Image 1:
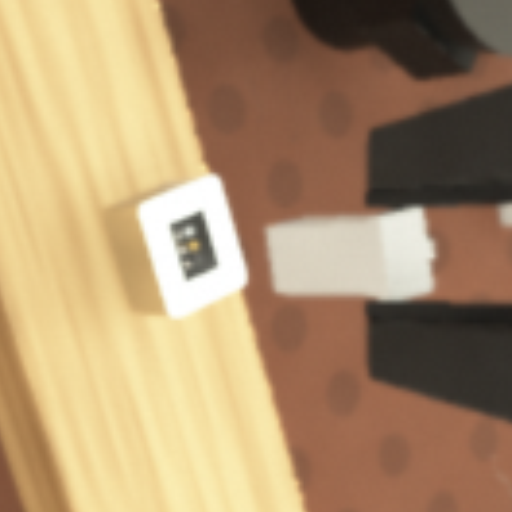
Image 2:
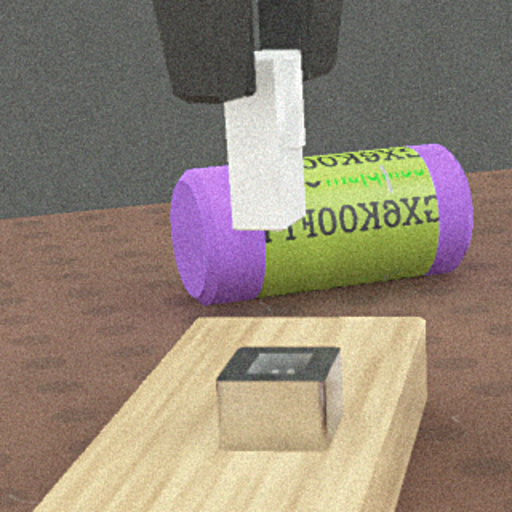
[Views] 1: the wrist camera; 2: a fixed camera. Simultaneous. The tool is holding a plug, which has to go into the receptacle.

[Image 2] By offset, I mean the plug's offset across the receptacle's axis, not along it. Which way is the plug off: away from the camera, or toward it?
toward
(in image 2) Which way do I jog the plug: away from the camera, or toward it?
away
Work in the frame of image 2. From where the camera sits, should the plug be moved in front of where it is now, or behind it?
behind
